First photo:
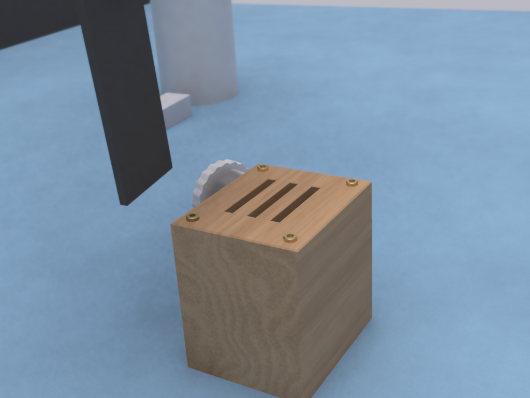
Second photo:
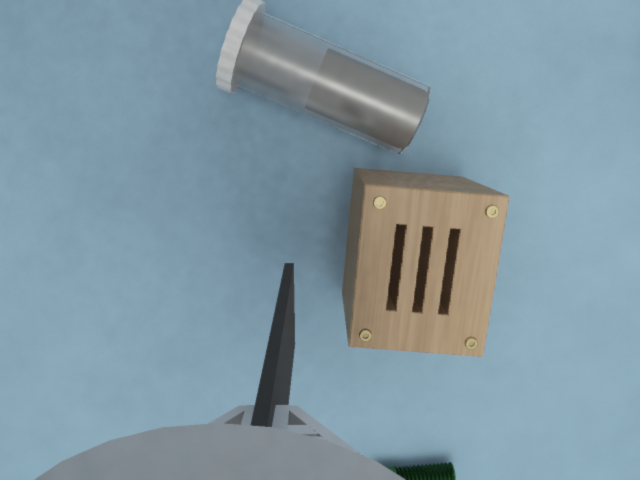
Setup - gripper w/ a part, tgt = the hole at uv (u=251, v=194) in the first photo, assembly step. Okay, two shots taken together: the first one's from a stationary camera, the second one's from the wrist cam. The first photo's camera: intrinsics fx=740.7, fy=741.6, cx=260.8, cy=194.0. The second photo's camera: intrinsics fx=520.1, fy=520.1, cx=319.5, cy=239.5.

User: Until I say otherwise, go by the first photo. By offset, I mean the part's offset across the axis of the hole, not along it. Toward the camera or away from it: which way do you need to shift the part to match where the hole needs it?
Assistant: Toward

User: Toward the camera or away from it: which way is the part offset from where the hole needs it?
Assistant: Away

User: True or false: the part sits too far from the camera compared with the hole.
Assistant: True

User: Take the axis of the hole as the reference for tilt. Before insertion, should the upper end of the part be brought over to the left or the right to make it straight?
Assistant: right

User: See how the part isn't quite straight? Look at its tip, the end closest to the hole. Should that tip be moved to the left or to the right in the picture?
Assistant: Left

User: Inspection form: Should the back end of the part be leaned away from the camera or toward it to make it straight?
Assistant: The back end should be leaned 4° away from the camera.

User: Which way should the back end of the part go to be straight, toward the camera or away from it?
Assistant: Away from the camera, by 4°.

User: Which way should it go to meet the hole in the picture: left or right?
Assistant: Right

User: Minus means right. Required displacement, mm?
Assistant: -37 mm

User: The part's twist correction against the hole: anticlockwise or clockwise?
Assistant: The twist correction is clockwise.

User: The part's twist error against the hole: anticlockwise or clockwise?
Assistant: The twist error is anticlockwise.

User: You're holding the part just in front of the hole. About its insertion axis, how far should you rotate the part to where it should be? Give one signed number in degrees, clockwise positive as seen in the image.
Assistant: +5°
